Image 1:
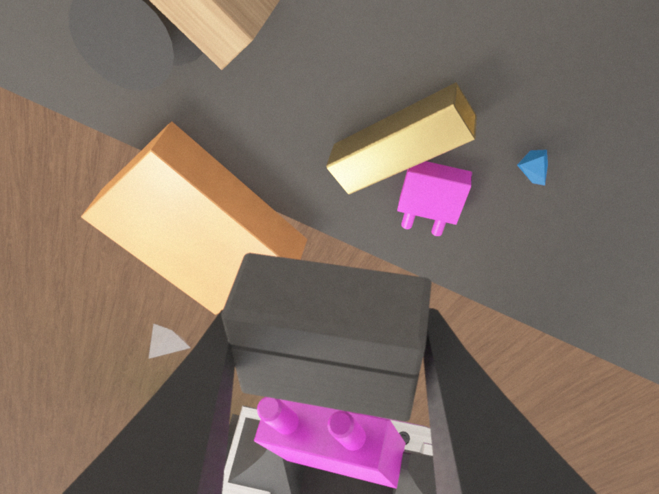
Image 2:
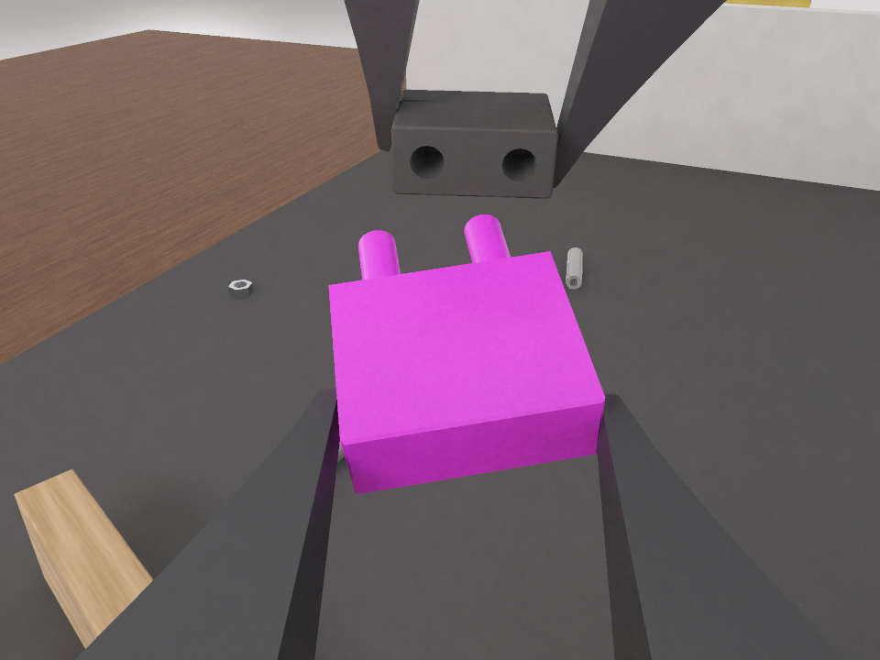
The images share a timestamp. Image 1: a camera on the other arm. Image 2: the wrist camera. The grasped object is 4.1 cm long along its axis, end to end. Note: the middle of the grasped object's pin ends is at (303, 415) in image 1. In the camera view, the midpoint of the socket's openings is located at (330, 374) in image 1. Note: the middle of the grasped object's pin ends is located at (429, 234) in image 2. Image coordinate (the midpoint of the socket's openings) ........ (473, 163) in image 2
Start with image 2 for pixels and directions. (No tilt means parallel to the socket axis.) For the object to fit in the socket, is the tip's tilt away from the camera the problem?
No
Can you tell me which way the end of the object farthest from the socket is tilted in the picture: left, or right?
Right
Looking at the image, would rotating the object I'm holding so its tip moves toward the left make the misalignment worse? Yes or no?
Yes
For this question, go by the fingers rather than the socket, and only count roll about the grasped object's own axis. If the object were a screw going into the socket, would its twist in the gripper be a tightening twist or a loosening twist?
It would be a loosening twist of 3 degrees.
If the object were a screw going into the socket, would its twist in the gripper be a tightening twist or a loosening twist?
It would be a loosening twist of 3 degrees.
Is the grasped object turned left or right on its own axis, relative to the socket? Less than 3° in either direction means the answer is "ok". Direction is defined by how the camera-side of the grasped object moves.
left
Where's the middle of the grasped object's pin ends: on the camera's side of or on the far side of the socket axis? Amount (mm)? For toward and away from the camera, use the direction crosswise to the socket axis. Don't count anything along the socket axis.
3 mm to the far side
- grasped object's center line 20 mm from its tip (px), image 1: (326, 435)
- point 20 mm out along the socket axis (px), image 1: (331, 424)
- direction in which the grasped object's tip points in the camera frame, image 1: [-0.24, -0.49, -0.84]
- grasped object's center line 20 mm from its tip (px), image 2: (449, 326)
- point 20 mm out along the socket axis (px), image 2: (472, 210)
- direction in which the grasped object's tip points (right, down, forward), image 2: [-0.15, -0.72, 0.68]
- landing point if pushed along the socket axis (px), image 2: (436, 176)
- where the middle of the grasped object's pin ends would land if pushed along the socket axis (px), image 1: (297, 356)
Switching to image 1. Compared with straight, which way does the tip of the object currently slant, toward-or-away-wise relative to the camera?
Toward the camera
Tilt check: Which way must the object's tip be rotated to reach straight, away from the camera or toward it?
The tip must be rotated 10° away from the camera.
